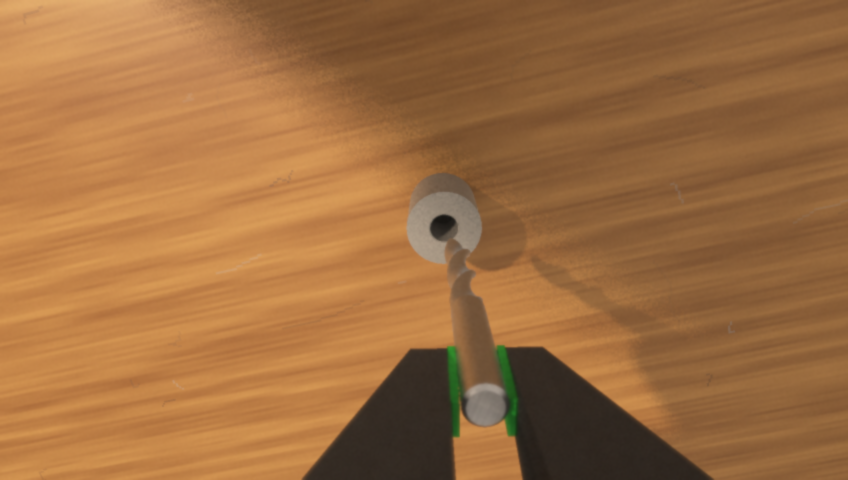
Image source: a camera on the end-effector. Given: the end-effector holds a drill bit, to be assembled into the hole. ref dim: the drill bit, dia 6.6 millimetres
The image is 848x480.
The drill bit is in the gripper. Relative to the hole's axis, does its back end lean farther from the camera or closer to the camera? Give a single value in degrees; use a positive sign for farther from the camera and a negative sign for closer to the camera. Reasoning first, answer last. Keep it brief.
Leading end at (456, 248)
50 mm back along its center line: (470, 325)
If it were straight, that would be at (468, 337)
The difference has a component of 11.7 px closer to the camera
At about 5.03 px/mm, that's 11.7 / 5.03 = 2.3 mm
Its back end leans asin(2.3 / 50) = 3° that way, so its leading end points farther from the camera
Answer: -3
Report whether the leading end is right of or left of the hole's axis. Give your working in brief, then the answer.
Leading end at (456, 248), hole at (444, 228)
Gap along the axis ≈ 17.7 mm
Pushed straight in, it lands at (454, 228)
Its miss has a component of 9.8 px right
Scale that way ≈ 3.46 px/mm
Offset = 9.8 / 3.46 = 2.8 mm
Answer: right
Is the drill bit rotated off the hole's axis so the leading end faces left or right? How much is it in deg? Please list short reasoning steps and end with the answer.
Leading end at (456, 248)
50 mm back along its center line: (470, 325)
If it were straight, that would be at (468, 337)
The difference has a component of 3.7 px right
At about 5.58 px/mm, that's 3.7 / 5.58 = 0.7 mm
Its back end leans asin(0.7 / 50) = 1° that way, so its leading end points left
Answer: left, 1 degree
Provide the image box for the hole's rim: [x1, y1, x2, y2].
[430, 214, 458, 241]
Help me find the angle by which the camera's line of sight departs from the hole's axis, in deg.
17 degrees
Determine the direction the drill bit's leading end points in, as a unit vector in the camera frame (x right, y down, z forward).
[0.00, -0.26, 0.96]
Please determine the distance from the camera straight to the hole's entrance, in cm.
17.0 cm
